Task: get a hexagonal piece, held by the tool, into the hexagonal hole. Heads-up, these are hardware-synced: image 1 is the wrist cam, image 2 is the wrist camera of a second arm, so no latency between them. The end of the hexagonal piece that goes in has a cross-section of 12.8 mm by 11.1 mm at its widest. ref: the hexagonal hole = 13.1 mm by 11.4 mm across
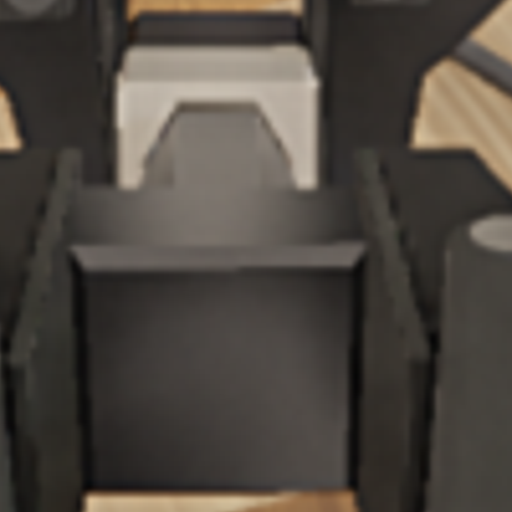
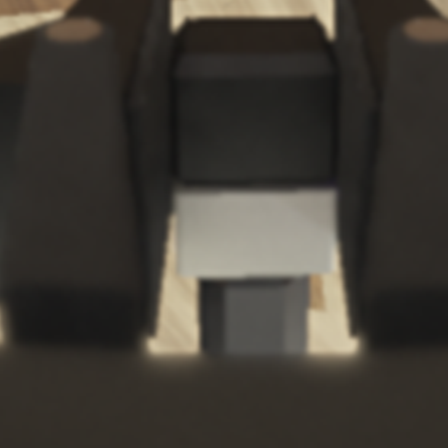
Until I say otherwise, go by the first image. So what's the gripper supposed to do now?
It's lined up and straight, so slide it straight in.
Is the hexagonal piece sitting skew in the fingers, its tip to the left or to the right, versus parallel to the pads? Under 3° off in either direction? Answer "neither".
neither
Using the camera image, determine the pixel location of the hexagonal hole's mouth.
(217, 164)
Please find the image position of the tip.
(217, 172)
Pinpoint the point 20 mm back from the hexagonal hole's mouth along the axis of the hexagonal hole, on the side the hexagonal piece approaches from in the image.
(218, 262)
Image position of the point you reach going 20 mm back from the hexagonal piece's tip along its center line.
(218, 273)
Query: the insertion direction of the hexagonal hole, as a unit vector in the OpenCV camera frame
[-0.03, -0.26, 0.97]
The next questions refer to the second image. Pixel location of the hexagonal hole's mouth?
(253, 239)
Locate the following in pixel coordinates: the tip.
(253, 254)
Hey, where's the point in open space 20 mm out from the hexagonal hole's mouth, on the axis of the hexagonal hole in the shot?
(253, 378)
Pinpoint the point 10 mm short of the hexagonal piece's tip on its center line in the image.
(253, 325)
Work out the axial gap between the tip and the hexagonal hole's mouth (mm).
1.9
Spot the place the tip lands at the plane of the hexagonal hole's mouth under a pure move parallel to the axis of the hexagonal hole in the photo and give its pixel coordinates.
(253, 239)
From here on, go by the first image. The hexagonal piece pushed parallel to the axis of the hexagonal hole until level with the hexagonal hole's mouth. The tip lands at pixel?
(217, 164)
